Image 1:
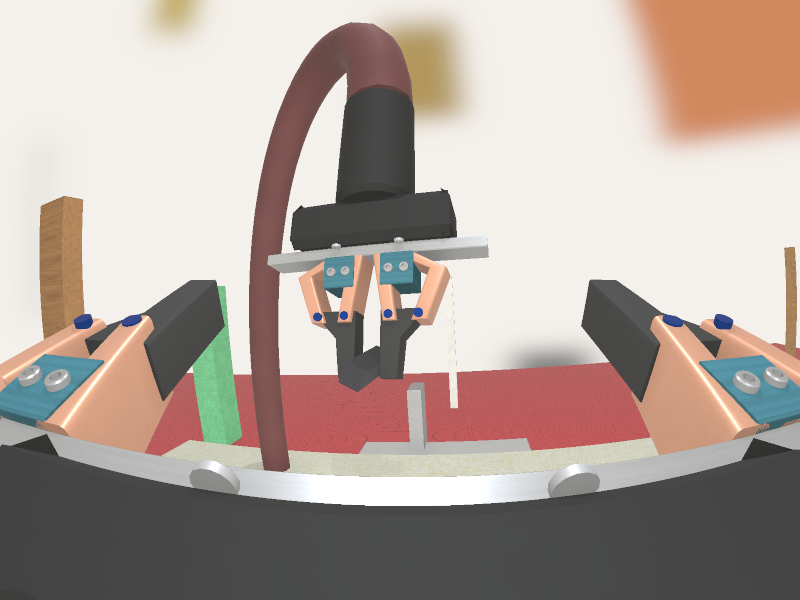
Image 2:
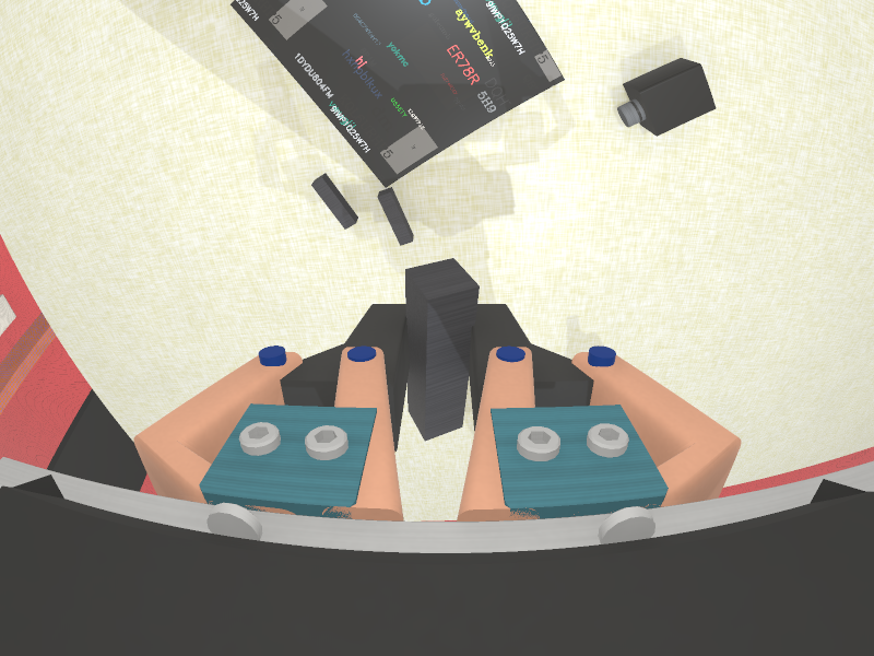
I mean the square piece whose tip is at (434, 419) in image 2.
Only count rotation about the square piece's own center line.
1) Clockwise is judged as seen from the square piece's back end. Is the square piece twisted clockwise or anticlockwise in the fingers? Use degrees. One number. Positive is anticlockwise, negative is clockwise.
26
